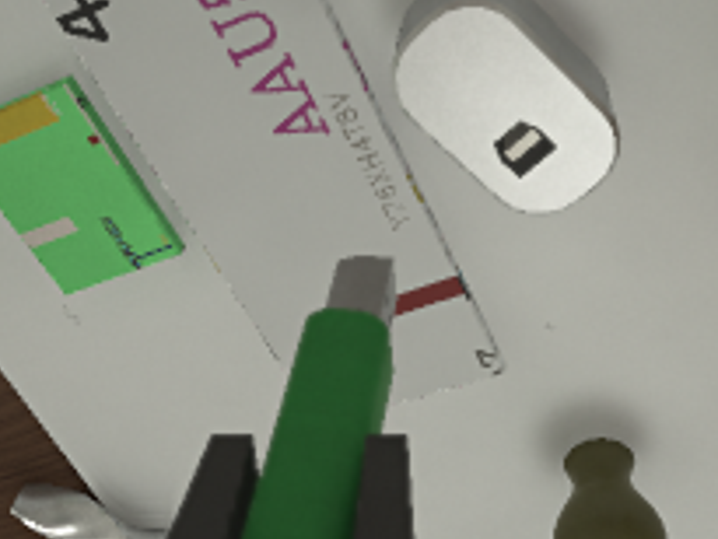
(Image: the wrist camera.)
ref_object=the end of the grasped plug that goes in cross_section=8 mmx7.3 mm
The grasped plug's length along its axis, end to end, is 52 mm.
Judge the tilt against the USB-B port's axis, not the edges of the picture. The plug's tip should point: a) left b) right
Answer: a
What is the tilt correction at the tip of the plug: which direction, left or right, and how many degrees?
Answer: Left, 4°
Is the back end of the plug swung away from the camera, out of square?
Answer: Yes
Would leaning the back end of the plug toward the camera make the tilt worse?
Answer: No
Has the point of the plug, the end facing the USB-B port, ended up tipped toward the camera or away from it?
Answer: Toward the camera
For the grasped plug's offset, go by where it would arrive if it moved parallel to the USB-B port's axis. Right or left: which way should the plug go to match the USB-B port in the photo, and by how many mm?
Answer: Right, 21.5 mm
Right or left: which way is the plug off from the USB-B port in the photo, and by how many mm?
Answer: Left, 21.5 mm
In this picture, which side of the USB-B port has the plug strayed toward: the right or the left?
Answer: It has strayed toward the left.
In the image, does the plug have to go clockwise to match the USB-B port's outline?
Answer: Yes.
